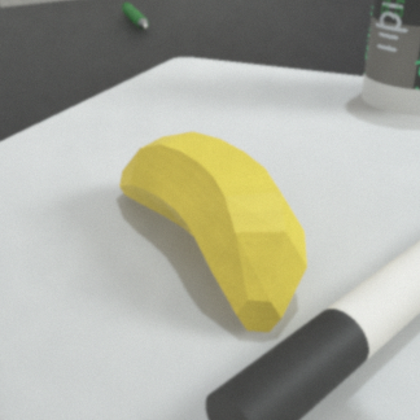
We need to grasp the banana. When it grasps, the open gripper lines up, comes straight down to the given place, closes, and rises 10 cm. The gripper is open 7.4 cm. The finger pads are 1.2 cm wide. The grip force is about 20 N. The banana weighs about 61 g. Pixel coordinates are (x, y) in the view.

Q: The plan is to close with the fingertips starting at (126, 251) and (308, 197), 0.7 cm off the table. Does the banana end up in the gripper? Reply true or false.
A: true
